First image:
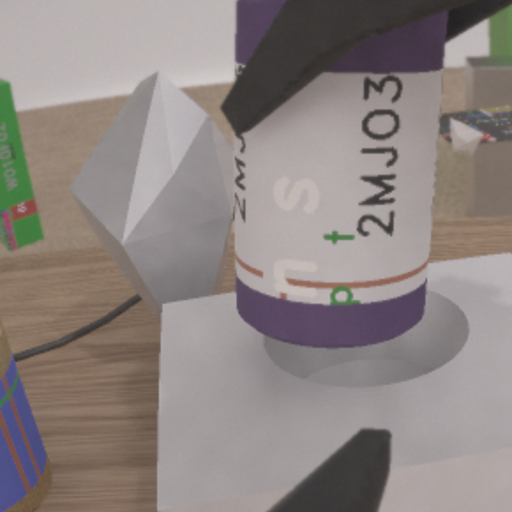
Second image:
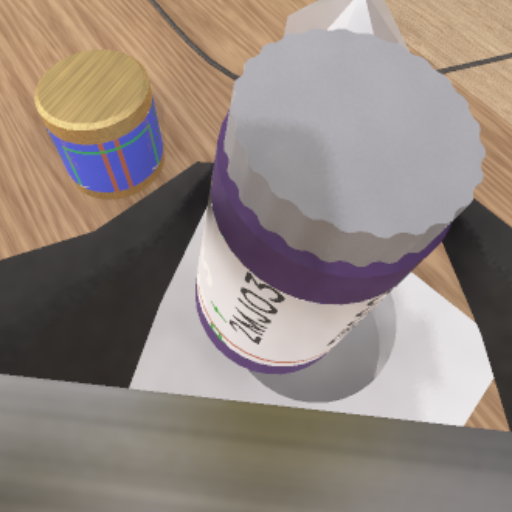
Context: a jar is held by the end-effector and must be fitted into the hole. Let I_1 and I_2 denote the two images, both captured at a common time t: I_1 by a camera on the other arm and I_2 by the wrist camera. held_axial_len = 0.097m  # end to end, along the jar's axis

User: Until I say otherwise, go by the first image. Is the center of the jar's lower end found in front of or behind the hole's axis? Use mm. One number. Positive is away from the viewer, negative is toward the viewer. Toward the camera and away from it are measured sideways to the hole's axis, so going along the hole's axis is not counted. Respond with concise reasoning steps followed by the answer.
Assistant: The first image: lower end at (330, 310), hole at (366, 329)
The second image: lower end at (271, 293), hole at (311, 309)
Let g be the gap along the axis, d the offset away from the first image's camera, and s the offset to the right in the first image
s ≈ -9.7 mm
In the first image it looks 5.9 mm out along the axis: 0.87 g + 0.5 d + 0.01 s = 5.9
In the second image it looks 0.7 mm out along the axis: 0.35 g + 0.78 d - 0.51 s = 0.7
Solving: g = 13.5 mm, d = -11.5 mm
Final answer: -11.5
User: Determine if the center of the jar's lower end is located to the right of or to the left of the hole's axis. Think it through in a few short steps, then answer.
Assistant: Lower end at (330, 310), hole at (366, 329)
Gap along the axis ≈ 13.7 mm
Pushed straight in, it lands at (334, 352)
Its miss has a component of 33.3 px to the left
Scale that way ≈ 3.44 px/mm
Offset = 33.3 / 3.44 = 9.7 mm
Final answer: left
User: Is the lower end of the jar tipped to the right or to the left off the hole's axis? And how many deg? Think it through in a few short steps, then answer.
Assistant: Lower end at (330, 310)
50 mm back along its center line: (336, 130)
If it were straight, that would be at (314, 135)
The difference has a component of 21.6 px to the right
At about 3.98 px/mm, that's 21.6 / 3.98 = 5.4 mm
Its back end leans asin(5.4 / 50) = 6° that way, so its lower end points to the left
Final answer: 6 deg left
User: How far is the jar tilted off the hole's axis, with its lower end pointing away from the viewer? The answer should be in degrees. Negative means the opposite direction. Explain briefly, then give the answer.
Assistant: If it were straight, the jar would be seen about 61° from end-on
It's seen about 66° from end-on
Its back end leans 66 - 61 = 5° away from the viewer, so its lower end points toward the viewer
Final answer: -5
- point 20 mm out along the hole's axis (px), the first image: (361, 268)
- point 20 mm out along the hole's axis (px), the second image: (317, 288)
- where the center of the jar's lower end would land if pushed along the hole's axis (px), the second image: (270, 308)
